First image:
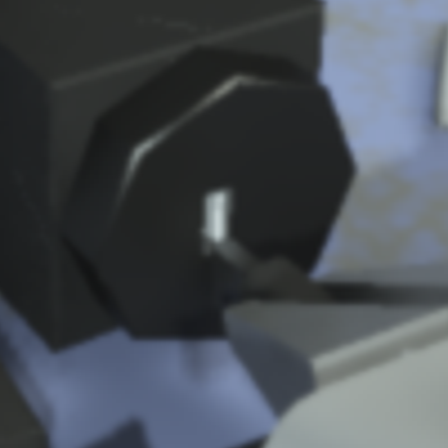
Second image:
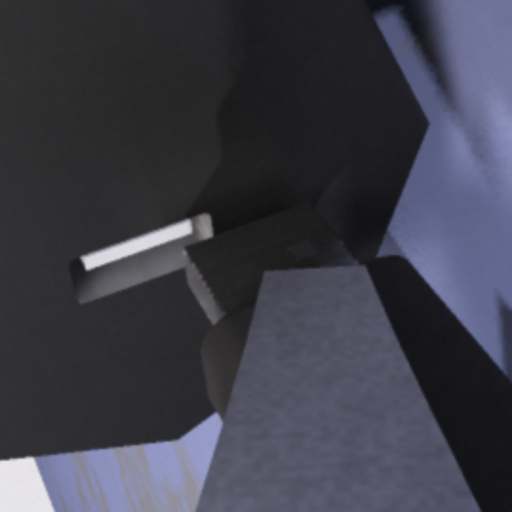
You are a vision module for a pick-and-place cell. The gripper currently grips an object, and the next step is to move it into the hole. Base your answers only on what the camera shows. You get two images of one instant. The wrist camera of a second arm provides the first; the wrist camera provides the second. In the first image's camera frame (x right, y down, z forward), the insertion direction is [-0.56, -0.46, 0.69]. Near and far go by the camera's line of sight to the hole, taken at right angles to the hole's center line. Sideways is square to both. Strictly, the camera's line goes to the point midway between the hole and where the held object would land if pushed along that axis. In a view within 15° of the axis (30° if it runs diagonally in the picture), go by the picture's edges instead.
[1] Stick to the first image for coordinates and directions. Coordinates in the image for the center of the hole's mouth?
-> (217, 221)

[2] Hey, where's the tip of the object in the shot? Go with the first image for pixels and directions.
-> (220, 269)

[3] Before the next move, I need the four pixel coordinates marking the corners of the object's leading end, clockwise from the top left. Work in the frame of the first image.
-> (211, 245), (231, 237), (229, 291), (209, 300)

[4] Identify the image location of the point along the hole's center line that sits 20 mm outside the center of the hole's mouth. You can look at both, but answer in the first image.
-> (283, 280)

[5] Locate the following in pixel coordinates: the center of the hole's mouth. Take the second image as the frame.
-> (144, 258)

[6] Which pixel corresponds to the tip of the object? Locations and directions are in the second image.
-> (249, 242)

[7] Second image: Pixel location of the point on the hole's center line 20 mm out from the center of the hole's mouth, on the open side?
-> (237, 421)

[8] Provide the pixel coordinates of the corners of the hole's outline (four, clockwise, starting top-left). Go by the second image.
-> (67, 261), (209, 211), (215, 255), (78, 305)

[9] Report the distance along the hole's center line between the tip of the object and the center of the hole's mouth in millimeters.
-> 2.1 mm

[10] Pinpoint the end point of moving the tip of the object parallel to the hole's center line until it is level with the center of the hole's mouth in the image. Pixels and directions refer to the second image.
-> (239, 228)

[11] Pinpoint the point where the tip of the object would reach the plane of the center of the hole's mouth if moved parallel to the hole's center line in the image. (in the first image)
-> (213, 263)

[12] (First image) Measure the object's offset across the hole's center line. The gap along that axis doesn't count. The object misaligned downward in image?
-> Yes

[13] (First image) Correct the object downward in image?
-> No

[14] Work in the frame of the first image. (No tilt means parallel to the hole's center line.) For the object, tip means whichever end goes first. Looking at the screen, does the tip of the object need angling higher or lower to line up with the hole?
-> Higher

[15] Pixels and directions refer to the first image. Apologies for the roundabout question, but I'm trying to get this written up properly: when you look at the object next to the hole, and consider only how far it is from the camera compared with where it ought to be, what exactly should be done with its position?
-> Move it closer to the camera
